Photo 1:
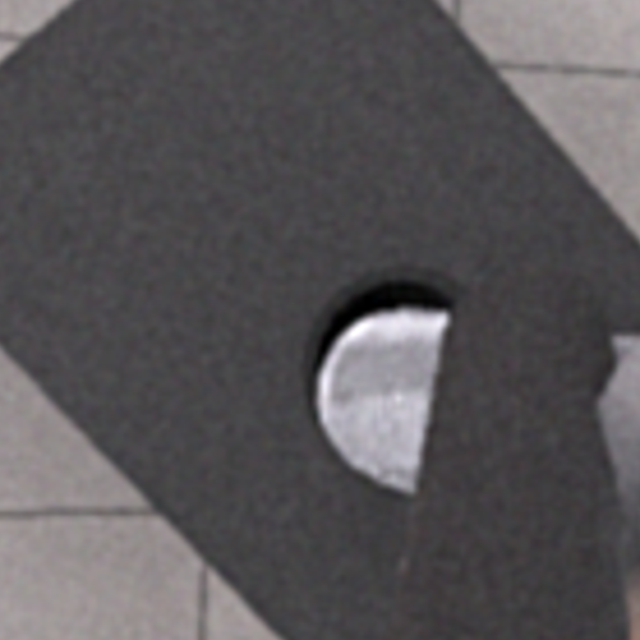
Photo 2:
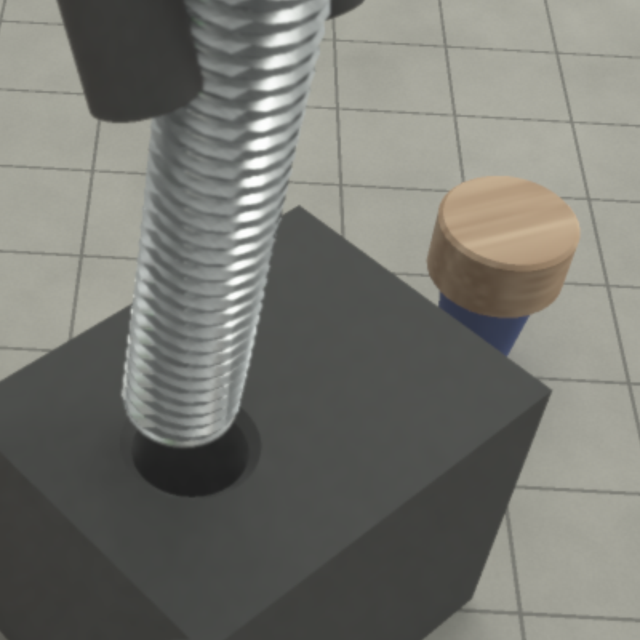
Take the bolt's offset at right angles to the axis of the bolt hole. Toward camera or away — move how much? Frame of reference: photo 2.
2.1 mm toward the camera.
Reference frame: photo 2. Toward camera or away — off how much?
2.1 mm away from the camera.
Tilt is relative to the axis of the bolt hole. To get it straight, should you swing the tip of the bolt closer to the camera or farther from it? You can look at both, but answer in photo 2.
closer
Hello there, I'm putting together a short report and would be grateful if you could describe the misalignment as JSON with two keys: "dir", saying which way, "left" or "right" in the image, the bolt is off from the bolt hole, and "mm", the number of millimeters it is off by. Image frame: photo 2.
{"dir": "left", "mm": 2.2}
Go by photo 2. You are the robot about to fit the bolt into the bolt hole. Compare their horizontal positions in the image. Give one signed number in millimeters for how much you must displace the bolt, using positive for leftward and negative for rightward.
-2.2 mm
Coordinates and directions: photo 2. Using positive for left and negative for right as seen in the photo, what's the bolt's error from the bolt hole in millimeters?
+2.2 mm
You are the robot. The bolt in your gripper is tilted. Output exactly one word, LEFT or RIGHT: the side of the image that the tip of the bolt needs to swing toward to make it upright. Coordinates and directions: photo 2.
RIGHT
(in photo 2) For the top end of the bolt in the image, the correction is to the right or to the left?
left
